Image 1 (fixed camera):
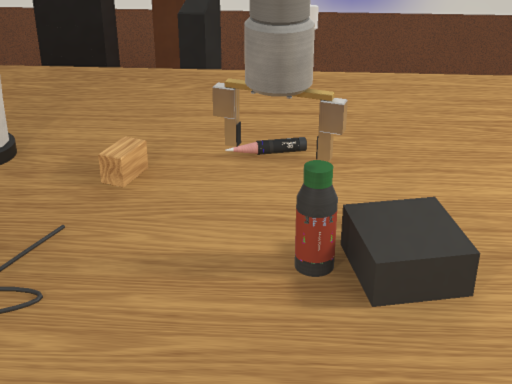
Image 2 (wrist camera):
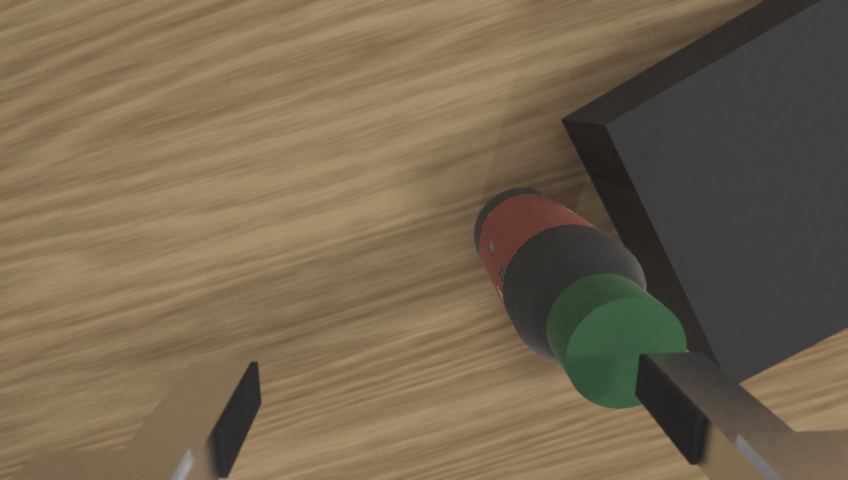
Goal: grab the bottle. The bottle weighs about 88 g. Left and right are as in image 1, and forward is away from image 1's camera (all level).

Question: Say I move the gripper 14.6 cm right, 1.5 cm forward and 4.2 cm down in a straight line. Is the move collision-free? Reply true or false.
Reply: true
